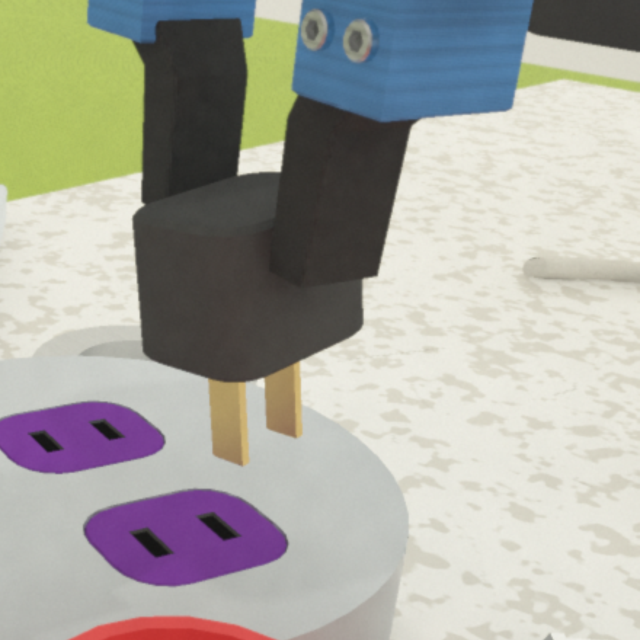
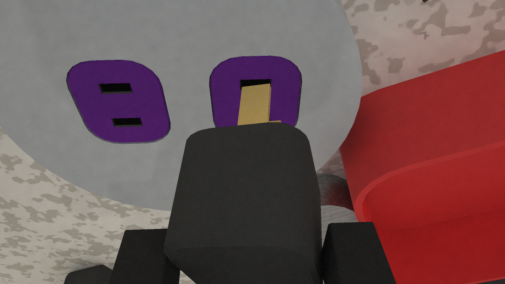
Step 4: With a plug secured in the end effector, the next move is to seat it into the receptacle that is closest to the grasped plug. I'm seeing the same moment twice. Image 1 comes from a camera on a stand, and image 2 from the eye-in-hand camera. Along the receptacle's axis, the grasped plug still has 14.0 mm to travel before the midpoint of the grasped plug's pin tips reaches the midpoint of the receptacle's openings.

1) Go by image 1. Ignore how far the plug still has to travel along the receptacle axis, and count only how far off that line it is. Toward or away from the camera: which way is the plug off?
Away from the camera
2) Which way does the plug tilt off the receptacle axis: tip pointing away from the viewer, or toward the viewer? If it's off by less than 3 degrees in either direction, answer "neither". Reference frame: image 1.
neither
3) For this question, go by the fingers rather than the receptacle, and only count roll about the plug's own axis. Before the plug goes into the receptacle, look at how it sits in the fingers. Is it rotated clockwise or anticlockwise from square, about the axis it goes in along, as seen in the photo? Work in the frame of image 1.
It's rotated anticlockwise from square.
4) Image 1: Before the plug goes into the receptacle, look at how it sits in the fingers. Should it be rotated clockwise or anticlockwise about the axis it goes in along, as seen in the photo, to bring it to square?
It should be rotated clockwise.
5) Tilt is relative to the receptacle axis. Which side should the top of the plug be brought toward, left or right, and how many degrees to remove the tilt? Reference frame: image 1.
Right, 9°
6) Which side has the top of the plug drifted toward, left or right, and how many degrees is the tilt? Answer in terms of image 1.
Left, 9°
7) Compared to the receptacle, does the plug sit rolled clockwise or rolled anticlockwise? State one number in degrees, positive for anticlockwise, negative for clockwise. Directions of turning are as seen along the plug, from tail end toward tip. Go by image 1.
13
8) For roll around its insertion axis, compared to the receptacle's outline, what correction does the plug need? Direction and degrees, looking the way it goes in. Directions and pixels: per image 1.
Clockwise 13°
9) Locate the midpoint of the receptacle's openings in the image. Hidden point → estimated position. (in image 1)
(185, 534)
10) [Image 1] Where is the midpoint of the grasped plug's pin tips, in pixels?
(258, 447)
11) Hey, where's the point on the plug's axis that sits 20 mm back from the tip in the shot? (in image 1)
(252, 329)
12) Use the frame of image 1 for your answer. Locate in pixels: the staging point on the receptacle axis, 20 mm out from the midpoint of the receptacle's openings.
(196, 422)
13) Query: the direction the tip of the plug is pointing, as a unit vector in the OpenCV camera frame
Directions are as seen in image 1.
[0.10, 0.93, 0.36]
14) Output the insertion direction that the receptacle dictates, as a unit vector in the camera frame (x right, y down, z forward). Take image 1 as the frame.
[-0.04, 0.91, 0.40]
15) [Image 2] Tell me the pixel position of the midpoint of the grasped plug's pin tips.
(262, 105)
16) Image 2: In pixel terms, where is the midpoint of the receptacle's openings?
(255, 102)
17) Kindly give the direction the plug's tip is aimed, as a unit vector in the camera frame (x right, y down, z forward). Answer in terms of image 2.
[0.07, -0.81, 0.59]
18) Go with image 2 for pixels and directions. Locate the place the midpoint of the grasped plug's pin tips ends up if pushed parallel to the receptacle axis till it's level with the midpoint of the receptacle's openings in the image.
(260, 68)
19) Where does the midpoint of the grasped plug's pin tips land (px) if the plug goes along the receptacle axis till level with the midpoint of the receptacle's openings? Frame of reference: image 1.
(248, 523)
